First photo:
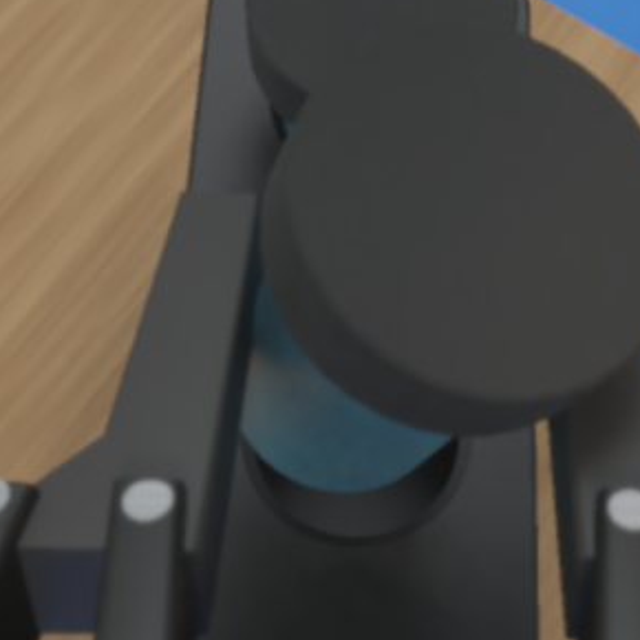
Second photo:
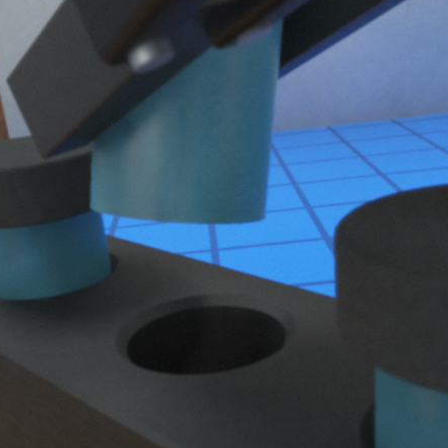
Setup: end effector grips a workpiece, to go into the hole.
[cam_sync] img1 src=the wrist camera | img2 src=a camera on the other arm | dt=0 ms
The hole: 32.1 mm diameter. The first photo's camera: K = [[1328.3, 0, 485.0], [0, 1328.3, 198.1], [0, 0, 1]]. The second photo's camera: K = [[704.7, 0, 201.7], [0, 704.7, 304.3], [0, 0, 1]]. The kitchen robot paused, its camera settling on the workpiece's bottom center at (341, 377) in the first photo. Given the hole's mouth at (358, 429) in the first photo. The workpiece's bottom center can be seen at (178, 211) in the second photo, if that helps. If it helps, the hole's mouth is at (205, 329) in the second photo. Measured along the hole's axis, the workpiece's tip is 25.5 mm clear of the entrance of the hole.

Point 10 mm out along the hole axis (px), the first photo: (360, 410)
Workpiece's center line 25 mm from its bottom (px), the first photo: (394, 315)
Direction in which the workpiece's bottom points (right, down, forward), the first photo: [-0.35, 0.42, 0.84]
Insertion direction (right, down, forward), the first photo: [-0.12, 0.44, 0.89]
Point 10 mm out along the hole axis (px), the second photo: (199, 283)
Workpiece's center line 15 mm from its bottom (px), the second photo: (183, 126)
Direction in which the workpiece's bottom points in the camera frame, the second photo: [-0.06, 0.97, 0.25]
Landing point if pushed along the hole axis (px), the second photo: (193, 335)
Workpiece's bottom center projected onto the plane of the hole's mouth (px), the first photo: (337, 429)

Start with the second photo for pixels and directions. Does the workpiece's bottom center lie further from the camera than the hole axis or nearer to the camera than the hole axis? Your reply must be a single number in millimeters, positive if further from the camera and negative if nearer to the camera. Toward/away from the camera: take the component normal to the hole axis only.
-2.1

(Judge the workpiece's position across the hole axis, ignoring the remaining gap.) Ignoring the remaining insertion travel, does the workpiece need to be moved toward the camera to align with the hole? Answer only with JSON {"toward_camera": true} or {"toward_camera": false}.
{"toward_camera": false}

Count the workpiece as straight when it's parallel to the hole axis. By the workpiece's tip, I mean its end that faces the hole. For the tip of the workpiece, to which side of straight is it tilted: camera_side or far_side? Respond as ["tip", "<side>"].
["tip", "camera_side"]

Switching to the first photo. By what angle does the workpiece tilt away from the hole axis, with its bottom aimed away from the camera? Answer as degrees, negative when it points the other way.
-1
